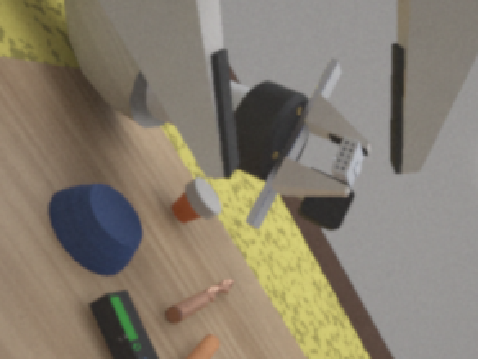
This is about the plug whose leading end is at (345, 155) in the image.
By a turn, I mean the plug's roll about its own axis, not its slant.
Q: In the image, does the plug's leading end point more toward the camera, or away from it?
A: toward
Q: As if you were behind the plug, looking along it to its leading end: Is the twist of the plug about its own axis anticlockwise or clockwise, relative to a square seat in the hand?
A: clockwise
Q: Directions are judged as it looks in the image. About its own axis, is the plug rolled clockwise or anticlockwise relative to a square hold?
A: anticlockwise
